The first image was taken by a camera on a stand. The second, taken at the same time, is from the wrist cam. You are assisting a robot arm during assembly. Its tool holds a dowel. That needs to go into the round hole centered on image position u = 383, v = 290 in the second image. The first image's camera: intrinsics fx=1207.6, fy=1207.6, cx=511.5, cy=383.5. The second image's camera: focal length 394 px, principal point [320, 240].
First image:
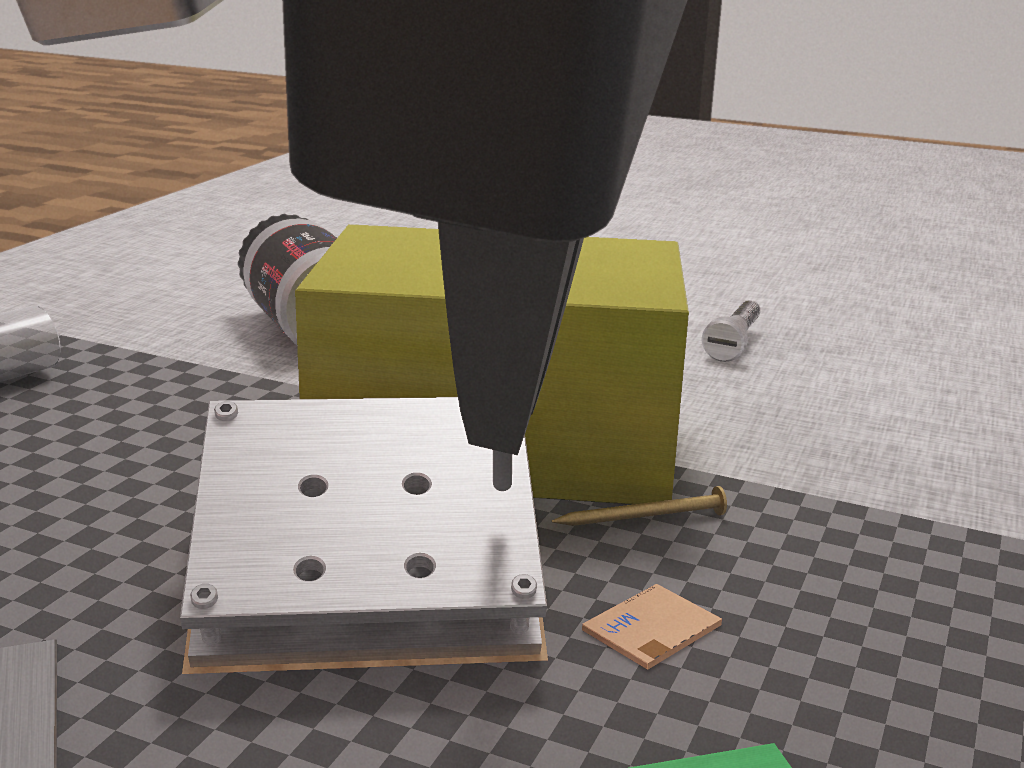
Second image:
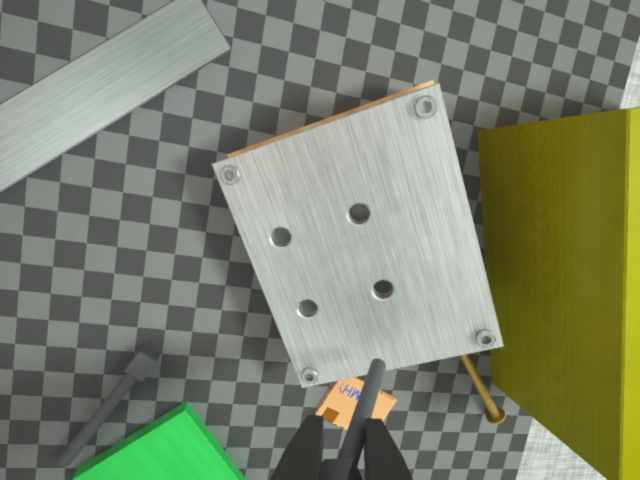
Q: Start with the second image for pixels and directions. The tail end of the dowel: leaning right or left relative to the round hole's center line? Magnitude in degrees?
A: 11 deg left

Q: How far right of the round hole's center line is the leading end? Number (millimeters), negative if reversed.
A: -2.3

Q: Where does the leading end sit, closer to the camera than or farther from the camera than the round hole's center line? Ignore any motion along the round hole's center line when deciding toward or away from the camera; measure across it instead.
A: Farther

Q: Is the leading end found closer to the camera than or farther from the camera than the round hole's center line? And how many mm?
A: 24.0 mm farther

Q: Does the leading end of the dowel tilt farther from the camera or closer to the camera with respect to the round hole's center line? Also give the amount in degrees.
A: 1 deg farther

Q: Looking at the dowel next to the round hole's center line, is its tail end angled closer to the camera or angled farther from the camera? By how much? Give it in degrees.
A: 1 deg closer
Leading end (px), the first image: [502, 483]
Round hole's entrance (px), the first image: [416, 483]
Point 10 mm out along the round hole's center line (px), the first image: [417, 459]
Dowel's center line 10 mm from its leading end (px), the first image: [502, 463]
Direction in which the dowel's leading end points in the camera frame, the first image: [-0.01, 0.59, 0.81]
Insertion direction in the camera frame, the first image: [-0.06, 0.72, 0.69]
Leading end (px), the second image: [378, 365]
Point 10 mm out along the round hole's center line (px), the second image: [383, 303]
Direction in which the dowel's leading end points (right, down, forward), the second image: [0.31, -0.27, 0.91]
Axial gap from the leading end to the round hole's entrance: 9.0 mm
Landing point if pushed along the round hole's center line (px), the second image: [378, 350]
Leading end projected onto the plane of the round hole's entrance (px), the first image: [500, 504]

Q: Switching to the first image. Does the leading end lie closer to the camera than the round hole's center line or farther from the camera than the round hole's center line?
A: Closer

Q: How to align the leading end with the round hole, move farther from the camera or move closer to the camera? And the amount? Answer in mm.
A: 6.3 mm farther
